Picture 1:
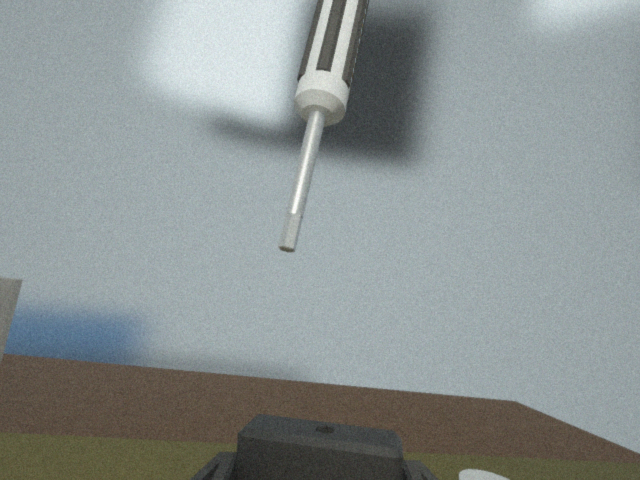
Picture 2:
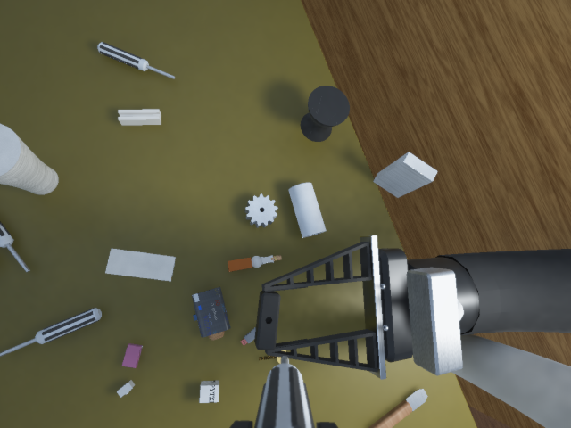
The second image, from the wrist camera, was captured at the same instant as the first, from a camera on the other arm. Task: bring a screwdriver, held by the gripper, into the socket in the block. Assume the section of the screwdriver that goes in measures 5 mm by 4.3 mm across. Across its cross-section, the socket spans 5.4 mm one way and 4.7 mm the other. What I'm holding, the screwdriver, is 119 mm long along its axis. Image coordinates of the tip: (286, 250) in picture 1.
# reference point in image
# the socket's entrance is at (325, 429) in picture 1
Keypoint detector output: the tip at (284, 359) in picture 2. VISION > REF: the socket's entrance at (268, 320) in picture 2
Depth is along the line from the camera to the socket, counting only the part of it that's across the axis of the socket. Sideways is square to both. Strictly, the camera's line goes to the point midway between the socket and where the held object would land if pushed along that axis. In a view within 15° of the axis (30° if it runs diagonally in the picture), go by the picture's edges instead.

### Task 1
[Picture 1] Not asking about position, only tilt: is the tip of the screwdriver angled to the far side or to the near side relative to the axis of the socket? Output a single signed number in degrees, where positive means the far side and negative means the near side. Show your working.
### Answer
If it were straight, the screwdriver would be seen about 97° from end-on
It's seen about 106° from end-on
Its rear end leans 106 - 97 = 9° to the far side, so its tip points to the near side
Answer: -9
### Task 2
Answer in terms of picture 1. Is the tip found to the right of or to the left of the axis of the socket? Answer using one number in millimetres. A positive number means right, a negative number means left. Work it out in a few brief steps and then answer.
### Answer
Tip at (286, 250), socket at (325, 429)
Gap along the axis ≈ 45.9 mm
Pushed straight in, it lands at (273, 430)
Its miss has a component of 51.0 px left
Scale that way ≈ 3.92 px/mm
Offset = 51.0 / 3.92 = 13.0 mm
Answer: -13.0
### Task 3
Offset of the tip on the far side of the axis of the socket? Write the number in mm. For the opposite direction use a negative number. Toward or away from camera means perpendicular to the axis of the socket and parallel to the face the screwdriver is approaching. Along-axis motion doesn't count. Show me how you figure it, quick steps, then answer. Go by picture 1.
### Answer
Picture 1: tip at (286, 250), socket at (325, 429)
Picture 2: tip at (284, 359), socket at (268, 320)
Let g be the gap along the axis, d the offset away from picture 1's camera, and s the offset to the right in picture 1
s ≈ -13.0 mm
In picture 1 it looks 42.3 mm out along the axis: 0.95 g + 0.32 d + 0.02 s = 42.3
In picture 2 it looks -3.1 mm across the axis (right is positive): -0.91 d + 0.41 s = -3.1
Solving: g = 45.6 mm, d = -2.5 mm
Answer: -2.5
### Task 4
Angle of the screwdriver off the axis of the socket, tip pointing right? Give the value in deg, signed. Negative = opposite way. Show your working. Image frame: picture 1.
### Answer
Tip at (286, 250)
50 mm back along its center line: (320, 101)
If it were straight, that would be at (297, 81)
The difference has a component of 23.4 px right
At about 3.29 px/mm, that's 23.4 / 3.29 = 7.1 mm
Its rear end leans asin(7.1 / 50) = 8° that way, so its tip points left
Answer: -8
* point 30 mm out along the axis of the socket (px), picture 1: (330, 311)
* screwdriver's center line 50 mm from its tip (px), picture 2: (284, 384)
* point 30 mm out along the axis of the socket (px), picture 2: (274, 331)
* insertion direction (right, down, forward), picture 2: [-0.16, 0.10, 0.98]
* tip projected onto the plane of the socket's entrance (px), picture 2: (273, 337)
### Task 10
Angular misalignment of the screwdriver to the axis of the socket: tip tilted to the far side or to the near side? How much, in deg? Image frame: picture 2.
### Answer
far side, 11°
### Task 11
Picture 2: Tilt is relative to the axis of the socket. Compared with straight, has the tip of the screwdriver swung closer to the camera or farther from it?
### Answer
farther
